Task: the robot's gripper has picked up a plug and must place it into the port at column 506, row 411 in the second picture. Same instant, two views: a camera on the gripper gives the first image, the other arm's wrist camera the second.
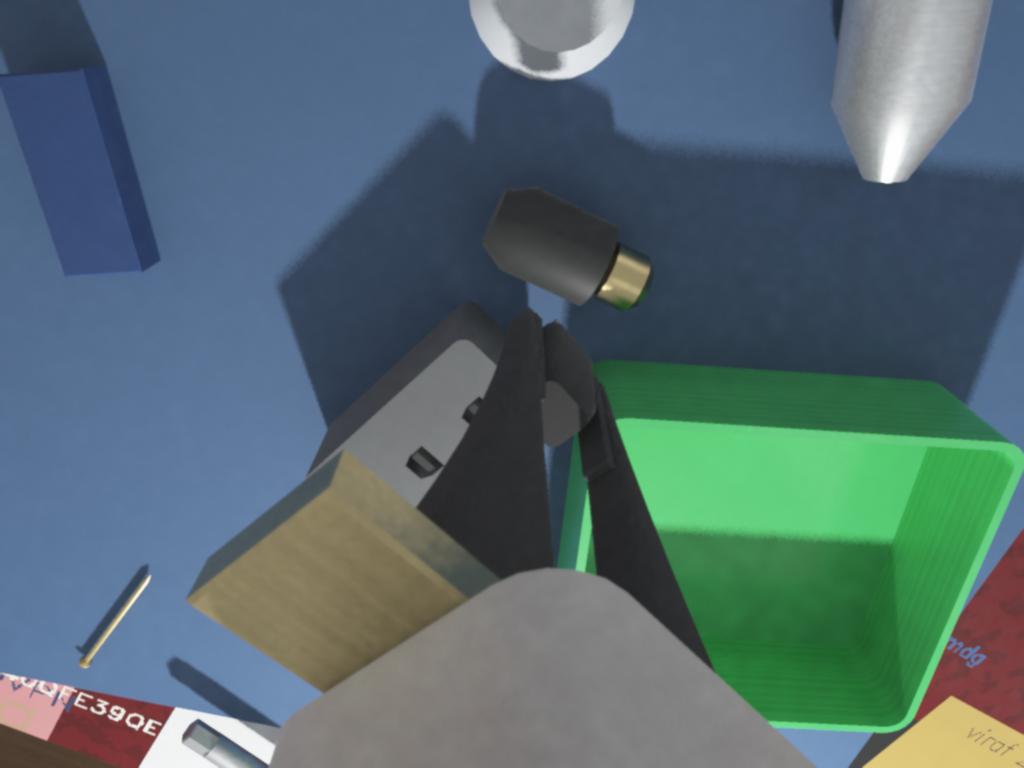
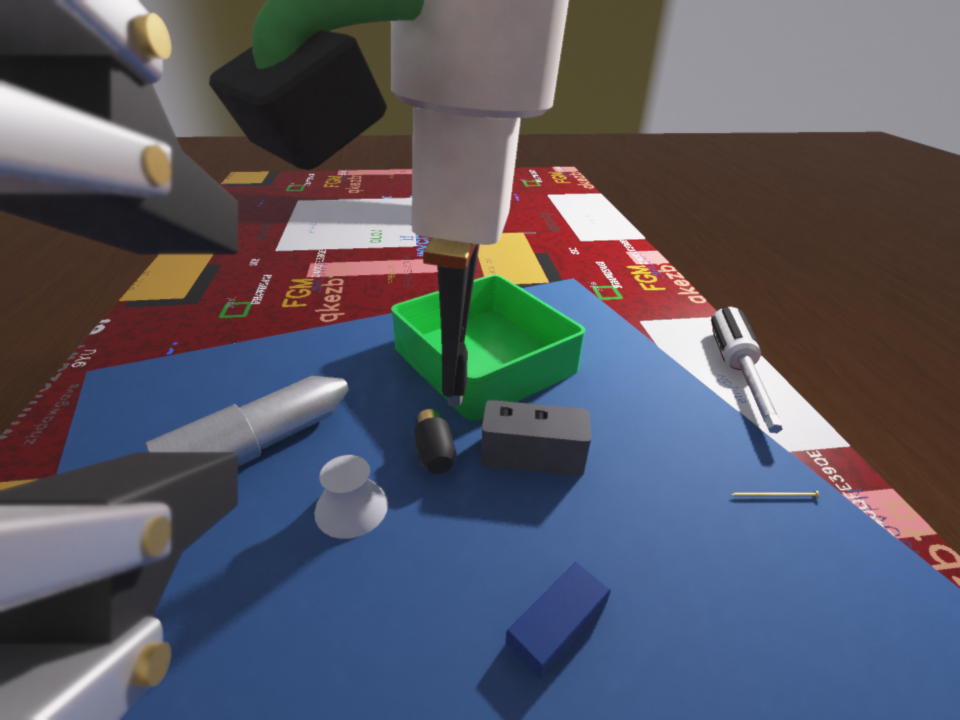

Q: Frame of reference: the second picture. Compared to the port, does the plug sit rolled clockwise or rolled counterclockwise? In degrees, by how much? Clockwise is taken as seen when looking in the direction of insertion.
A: 2 degrees clockwise
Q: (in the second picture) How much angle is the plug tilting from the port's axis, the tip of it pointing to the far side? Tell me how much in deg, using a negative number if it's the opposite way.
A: 5
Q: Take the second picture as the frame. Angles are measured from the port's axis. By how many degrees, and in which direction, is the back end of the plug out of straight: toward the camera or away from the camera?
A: 5°, toward the camera
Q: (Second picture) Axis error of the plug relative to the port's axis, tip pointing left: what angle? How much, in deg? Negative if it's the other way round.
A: 1
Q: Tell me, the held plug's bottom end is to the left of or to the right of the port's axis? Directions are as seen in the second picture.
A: Left
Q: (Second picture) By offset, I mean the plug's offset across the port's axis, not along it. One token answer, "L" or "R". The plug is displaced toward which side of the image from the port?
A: L
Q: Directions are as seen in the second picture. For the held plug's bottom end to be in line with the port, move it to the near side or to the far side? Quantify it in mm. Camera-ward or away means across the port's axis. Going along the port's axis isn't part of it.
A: 2 mm to the far side
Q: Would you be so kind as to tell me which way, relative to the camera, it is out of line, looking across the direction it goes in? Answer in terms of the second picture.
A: Toward the camera
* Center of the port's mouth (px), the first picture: (479, 415)
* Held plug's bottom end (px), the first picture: (555, 339)
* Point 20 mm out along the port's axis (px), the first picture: (476, 455)
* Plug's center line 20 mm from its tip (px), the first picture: (553, 370)
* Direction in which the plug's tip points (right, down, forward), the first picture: [0.07, -0.38, 0.92]
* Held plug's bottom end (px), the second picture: (455, 401)
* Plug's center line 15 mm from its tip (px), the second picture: (455, 383)
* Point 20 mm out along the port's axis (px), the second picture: (507, 386)
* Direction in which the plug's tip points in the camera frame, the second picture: [-0.03, 0.76, 0.65]
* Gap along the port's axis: 9 mm
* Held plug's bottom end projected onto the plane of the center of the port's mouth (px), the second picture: (455, 412)
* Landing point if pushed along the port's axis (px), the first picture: (553, 326)
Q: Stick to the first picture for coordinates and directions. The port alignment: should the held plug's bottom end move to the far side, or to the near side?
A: Far side
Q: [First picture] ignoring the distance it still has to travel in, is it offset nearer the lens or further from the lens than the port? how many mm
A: nearer the lens, 25 mm
